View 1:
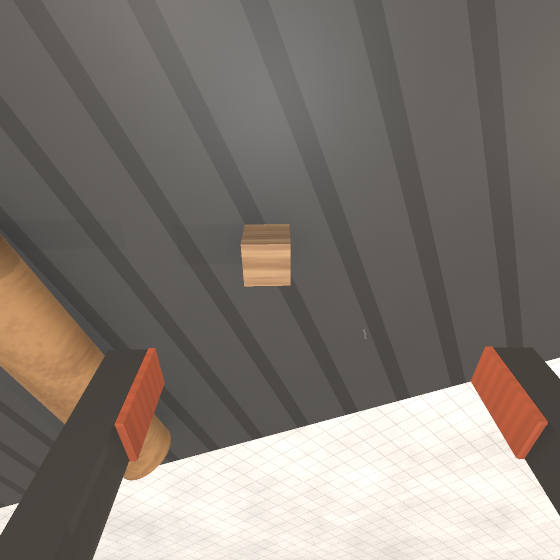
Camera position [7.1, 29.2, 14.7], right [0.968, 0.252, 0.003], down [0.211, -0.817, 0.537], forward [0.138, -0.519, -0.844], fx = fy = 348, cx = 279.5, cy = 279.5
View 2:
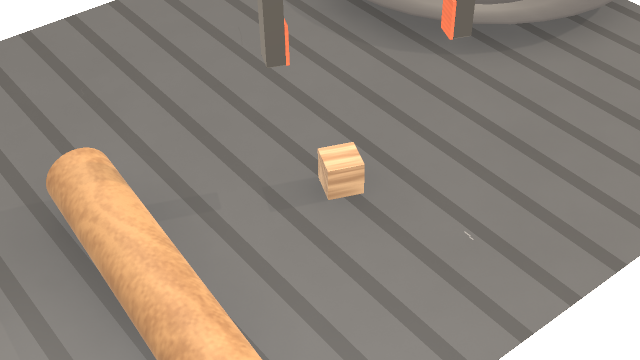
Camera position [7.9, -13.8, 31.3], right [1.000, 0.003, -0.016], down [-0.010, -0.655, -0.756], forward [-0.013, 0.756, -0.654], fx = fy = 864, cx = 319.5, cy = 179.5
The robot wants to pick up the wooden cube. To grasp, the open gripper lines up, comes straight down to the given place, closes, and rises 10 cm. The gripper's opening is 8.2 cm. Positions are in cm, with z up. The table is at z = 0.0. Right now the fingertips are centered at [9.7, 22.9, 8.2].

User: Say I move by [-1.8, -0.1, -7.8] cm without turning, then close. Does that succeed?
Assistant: Yes

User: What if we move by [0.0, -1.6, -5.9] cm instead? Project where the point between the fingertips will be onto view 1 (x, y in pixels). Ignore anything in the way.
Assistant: [293, 287]

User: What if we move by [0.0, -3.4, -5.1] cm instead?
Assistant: [283, 331]
